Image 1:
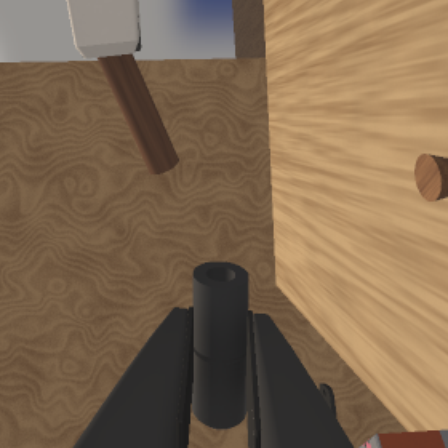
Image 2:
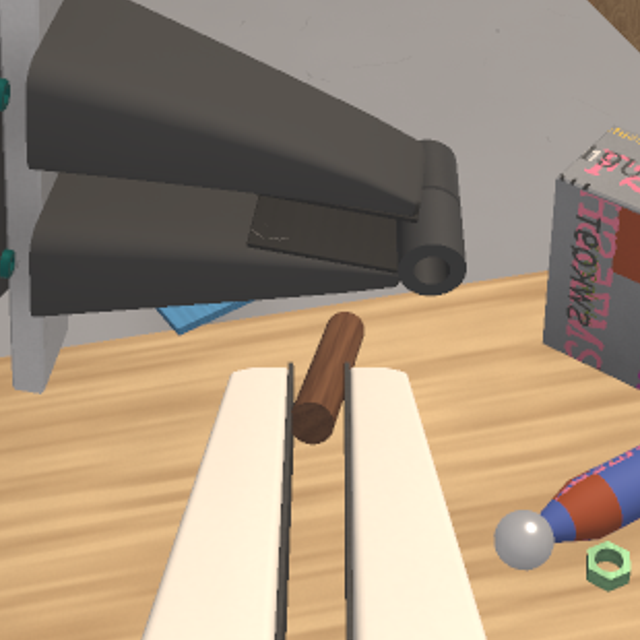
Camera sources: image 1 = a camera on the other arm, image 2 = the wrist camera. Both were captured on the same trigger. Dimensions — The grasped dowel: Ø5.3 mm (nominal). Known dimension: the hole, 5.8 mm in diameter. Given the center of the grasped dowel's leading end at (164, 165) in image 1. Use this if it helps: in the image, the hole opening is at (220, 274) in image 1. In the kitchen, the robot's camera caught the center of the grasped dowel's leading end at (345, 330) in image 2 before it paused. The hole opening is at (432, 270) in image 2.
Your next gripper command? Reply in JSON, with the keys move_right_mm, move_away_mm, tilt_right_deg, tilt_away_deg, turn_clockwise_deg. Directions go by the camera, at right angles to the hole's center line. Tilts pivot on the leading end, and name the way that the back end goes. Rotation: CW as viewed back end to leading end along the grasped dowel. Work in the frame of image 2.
{"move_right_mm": 12.9, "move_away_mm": 12.0, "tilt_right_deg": 6, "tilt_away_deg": 23, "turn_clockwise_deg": 0}
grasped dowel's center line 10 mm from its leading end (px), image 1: (140, 112)
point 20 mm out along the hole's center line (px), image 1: (221, 173)
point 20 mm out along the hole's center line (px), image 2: (437, 360)
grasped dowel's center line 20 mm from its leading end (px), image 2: (324, 387)
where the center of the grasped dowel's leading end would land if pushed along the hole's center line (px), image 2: (346, 213)
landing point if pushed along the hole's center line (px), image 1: (163, 313)
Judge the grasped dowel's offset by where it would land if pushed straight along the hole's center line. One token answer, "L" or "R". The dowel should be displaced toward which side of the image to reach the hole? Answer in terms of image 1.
R
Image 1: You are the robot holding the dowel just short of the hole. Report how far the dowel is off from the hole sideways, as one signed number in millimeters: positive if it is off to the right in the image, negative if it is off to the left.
-10.2 mm
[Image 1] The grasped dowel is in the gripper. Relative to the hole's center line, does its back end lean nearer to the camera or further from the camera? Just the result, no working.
nearer
